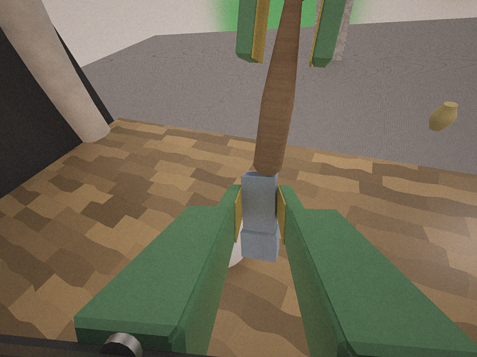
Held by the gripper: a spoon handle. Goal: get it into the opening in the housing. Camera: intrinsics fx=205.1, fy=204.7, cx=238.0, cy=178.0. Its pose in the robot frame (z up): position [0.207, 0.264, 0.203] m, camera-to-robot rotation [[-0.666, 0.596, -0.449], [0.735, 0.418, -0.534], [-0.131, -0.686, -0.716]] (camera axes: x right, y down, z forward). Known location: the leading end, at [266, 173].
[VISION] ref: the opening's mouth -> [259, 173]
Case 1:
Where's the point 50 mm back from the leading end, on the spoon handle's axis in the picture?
[281, 75]
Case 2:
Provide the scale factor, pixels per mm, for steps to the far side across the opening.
0.5
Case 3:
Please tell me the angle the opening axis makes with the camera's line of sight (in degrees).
74 degrees
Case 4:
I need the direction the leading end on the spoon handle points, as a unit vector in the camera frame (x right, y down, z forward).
[-0.09, 0.91, 0.42]
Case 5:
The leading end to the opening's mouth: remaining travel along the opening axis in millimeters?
1.5 mm
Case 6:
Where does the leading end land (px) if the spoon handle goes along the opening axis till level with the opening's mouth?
[266, 176]
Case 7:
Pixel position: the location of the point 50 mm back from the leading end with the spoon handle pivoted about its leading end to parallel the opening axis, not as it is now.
[265, 76]
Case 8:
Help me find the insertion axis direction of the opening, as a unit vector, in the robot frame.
[0.40, 0.27, -0.87]
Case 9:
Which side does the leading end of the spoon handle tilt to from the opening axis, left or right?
left
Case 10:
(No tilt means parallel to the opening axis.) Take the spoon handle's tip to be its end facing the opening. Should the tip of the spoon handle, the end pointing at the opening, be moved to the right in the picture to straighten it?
Yes
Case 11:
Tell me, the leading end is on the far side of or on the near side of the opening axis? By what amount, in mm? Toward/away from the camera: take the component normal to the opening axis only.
near side, 4.6 mm
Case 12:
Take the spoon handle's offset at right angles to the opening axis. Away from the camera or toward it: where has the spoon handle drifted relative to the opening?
Toward it
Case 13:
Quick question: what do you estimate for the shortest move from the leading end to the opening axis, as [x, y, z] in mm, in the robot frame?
[-0.9, -5.5, -2.1]
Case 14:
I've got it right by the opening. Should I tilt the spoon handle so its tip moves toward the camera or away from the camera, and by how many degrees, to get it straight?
Tip toward the camera, 6°
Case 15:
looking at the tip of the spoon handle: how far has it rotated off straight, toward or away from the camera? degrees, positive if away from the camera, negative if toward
+6°
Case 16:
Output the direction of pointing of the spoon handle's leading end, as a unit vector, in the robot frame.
[0.41, 0.09, -0.91]
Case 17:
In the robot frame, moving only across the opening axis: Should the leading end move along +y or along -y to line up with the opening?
-y
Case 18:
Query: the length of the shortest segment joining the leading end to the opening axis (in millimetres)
5.9 mm
